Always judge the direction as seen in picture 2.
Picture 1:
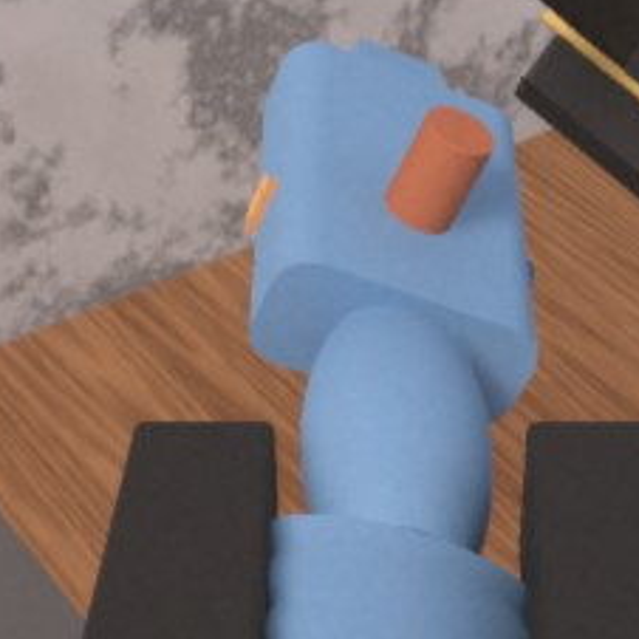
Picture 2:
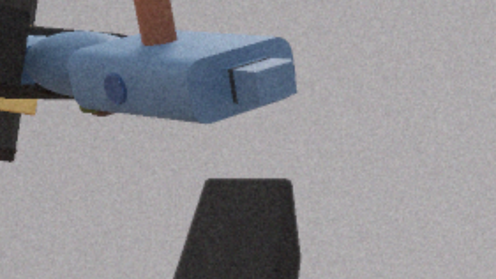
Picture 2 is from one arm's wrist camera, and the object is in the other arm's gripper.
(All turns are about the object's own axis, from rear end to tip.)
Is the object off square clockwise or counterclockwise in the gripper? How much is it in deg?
23 deg counterclockwise
